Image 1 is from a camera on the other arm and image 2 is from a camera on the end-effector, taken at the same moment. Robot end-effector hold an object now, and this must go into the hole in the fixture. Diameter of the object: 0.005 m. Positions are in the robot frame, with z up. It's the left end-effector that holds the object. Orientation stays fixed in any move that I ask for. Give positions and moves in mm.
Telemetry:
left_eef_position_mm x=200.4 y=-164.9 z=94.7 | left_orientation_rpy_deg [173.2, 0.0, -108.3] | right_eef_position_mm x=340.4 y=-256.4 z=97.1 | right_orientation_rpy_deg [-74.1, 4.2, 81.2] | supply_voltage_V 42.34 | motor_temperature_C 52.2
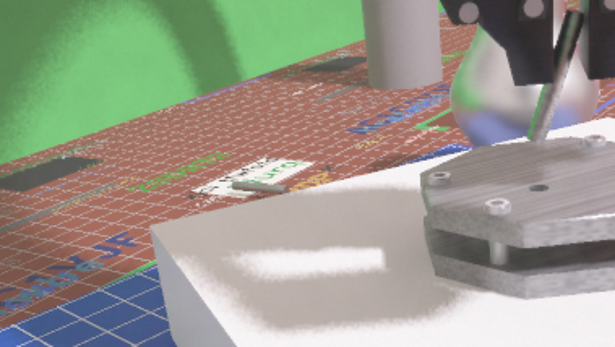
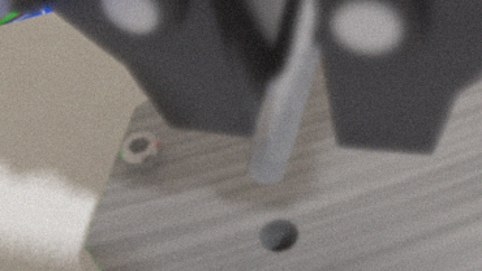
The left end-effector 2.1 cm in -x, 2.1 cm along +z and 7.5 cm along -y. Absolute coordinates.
x=179.4 y=-239.9 z=115.7

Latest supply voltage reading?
42.34 V

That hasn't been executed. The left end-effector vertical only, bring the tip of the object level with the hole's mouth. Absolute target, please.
x=200.4 y=-164.9 z=82.0
